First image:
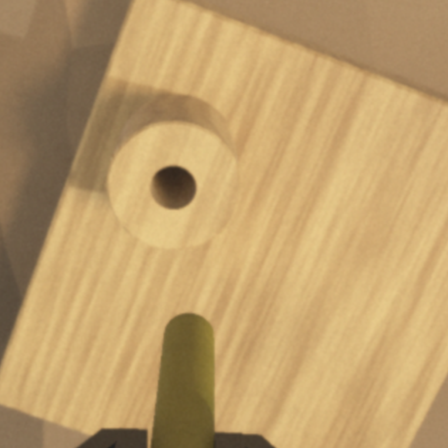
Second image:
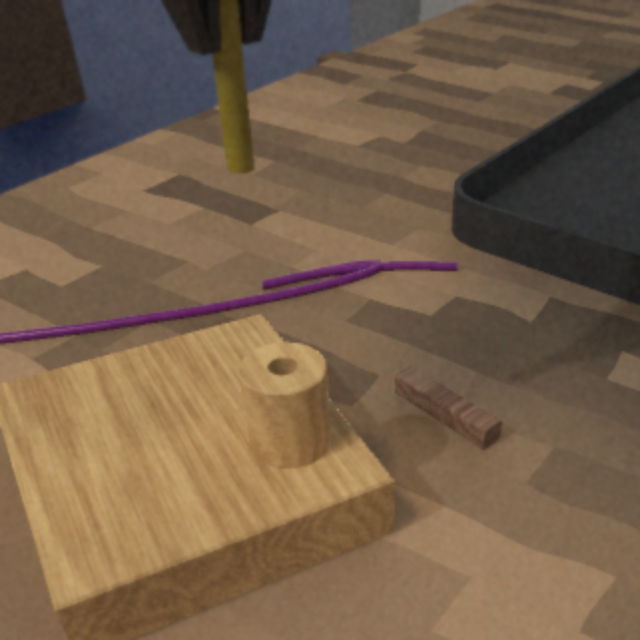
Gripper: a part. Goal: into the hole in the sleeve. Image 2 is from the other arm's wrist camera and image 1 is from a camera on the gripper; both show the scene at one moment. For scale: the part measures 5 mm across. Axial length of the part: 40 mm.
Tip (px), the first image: (188,335)
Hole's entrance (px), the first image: (173,187)
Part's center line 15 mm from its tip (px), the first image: (184,415)
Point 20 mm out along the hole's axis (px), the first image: (169,232)
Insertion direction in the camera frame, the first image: [0.03, -0.28, 0.96]
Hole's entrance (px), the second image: (282,366)
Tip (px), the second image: (240,168)
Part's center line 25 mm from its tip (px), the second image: (222,11)
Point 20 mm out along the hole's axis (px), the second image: (273,286)
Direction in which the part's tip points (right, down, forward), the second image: [-0.03, 0.73, 0.69]
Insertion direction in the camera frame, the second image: [-0.02, 0.72, 0.69]
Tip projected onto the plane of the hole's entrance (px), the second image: (266,367)
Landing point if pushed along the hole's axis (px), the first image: (191,203)
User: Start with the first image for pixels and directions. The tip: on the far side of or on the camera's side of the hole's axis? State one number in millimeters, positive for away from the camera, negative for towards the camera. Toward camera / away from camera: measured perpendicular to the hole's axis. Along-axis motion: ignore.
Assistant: 2
